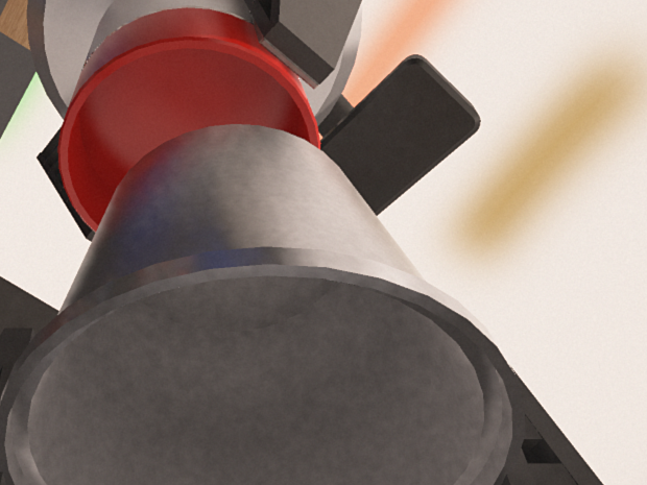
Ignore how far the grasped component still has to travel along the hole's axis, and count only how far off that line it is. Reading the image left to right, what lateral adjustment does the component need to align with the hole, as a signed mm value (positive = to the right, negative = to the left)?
-5.5 mm
